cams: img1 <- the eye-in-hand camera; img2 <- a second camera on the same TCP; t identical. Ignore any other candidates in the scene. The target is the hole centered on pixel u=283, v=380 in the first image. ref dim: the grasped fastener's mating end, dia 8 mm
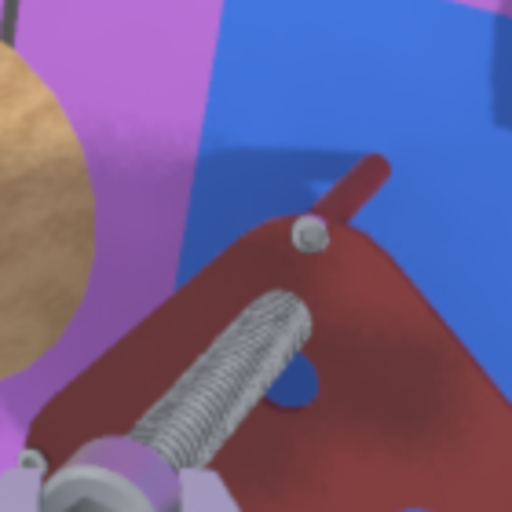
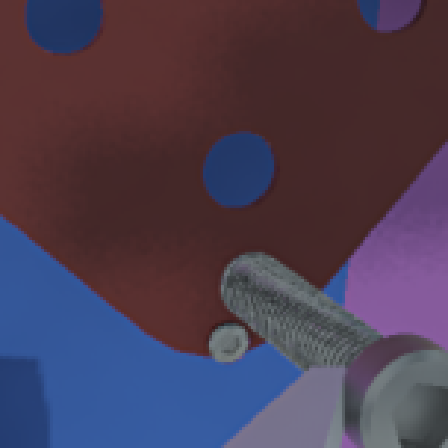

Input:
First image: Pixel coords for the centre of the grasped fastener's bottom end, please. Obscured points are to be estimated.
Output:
(281, 319)
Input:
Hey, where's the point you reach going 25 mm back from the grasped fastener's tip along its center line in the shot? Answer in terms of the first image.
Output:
(212, 397)
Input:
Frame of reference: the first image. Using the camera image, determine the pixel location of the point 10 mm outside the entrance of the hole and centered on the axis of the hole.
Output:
(260, 410)
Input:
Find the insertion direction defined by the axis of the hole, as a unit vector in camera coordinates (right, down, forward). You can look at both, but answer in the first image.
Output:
[0.39, -0.43, 0.81]
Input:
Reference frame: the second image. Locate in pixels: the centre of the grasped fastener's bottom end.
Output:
(251, 284)
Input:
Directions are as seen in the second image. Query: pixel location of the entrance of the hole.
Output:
(241, 171)
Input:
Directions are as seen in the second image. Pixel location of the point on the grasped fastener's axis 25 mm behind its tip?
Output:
(318, 335)
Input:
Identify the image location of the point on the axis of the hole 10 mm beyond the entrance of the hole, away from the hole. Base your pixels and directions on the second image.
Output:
(266, 185)
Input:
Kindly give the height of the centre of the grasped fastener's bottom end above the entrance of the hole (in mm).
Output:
8.2
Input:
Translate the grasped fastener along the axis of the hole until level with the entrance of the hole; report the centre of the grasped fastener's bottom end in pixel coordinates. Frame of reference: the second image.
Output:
(232, 269)
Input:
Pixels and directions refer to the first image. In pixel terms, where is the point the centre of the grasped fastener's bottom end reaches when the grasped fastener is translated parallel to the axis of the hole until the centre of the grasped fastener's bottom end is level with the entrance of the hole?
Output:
(300, 297)
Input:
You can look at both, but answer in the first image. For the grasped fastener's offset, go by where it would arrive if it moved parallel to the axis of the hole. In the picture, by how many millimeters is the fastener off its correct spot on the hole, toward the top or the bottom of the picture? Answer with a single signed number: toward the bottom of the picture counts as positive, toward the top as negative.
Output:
-12.0 mm
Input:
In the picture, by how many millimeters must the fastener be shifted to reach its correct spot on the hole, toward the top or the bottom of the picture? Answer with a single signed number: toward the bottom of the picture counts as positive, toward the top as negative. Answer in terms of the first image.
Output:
+12.0 mm
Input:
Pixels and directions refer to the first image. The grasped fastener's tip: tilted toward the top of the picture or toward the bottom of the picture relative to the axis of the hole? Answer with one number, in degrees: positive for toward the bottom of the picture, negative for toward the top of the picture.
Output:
0
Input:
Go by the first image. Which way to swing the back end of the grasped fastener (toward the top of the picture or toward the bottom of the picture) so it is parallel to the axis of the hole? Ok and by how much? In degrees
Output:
0 degrees
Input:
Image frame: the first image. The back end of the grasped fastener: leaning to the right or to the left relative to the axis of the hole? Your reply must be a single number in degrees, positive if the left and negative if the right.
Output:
0
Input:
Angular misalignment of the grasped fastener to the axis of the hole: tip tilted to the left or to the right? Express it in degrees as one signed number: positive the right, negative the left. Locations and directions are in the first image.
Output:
0
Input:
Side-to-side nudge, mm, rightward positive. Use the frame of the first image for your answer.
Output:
-1.7 mm
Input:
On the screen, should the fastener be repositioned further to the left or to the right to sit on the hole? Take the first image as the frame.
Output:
It should be repositioned further to the left.
